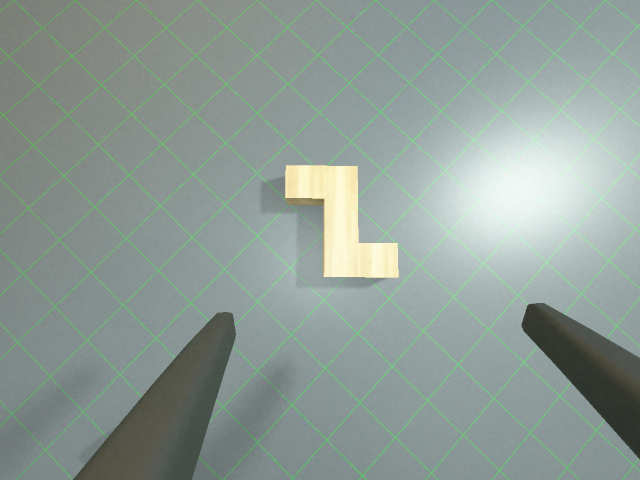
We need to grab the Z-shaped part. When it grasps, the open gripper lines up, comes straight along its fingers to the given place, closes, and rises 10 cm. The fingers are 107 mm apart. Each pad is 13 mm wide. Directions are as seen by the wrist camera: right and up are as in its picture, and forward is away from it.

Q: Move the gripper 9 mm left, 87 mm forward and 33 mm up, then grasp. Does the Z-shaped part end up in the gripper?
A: No
